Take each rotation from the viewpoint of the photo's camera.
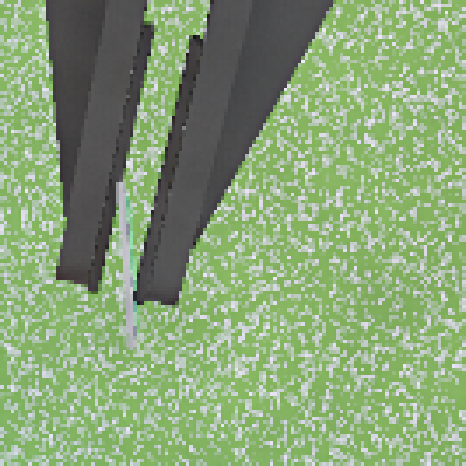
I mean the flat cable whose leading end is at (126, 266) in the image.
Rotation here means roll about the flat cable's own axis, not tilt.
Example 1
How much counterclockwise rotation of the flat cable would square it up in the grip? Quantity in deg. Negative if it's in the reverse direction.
-16
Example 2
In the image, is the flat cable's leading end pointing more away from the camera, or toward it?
toward
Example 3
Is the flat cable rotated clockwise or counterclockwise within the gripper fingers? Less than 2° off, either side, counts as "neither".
counterclockwise
